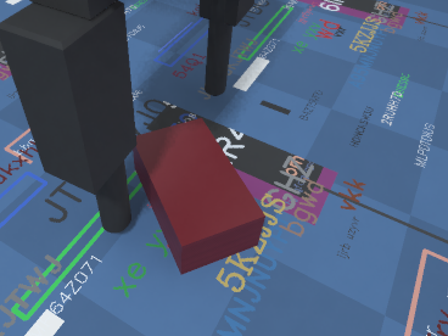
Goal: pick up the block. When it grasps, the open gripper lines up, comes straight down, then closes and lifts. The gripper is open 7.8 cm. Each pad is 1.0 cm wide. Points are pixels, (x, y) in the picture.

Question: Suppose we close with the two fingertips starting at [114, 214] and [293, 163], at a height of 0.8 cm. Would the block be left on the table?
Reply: No.
